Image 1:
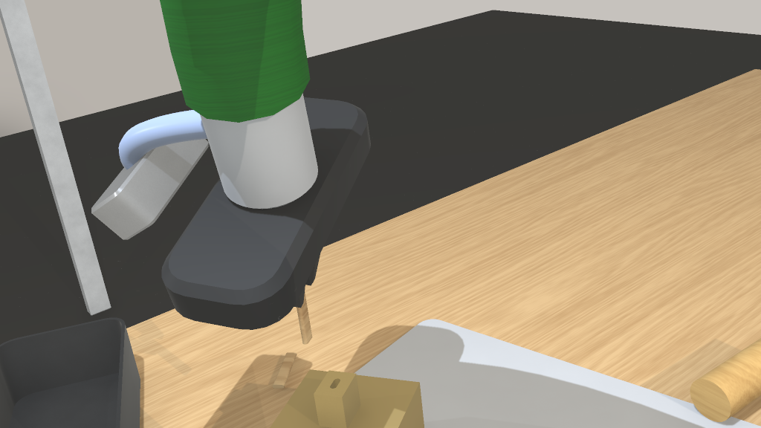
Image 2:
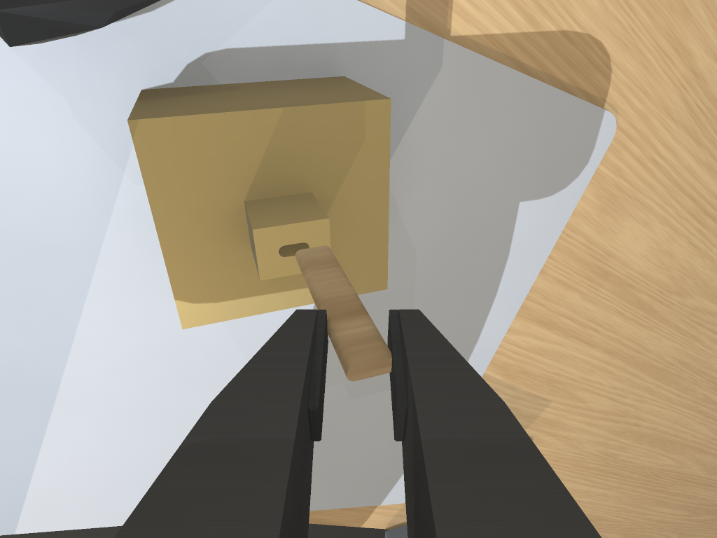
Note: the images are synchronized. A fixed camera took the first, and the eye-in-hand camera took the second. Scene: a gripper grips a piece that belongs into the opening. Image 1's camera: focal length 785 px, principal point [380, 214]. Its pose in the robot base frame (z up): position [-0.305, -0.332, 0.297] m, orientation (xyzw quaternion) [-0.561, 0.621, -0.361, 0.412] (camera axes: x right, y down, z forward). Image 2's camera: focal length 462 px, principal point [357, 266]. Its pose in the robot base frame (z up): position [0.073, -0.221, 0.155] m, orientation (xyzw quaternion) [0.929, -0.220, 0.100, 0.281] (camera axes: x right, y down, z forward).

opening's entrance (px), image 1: [335, 383]
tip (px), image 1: [307, 340]
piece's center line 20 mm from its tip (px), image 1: [302, 309]
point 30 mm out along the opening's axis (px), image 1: [328, 339]
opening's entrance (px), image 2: [294, 249]
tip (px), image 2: [313, 253]
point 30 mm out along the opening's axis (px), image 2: [318, 303]
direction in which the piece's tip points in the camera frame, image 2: [-0.31, -0.48, 0.82]
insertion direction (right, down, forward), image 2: [-0.31, -0.48, 0.82]
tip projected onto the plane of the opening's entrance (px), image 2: [290, 209]
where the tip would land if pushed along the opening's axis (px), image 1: [314, 380]

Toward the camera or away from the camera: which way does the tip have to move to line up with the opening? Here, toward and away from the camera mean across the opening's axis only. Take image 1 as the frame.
toward

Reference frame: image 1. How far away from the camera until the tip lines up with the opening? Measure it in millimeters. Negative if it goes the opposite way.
-6.3

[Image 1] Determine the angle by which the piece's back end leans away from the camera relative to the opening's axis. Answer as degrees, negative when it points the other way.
0

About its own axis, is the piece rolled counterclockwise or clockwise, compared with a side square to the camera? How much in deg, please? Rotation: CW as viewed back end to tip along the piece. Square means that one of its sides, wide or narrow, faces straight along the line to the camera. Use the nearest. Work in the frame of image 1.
clockwise, 29 degrees

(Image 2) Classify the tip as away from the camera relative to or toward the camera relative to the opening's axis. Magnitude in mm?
toward, 12.4 mm
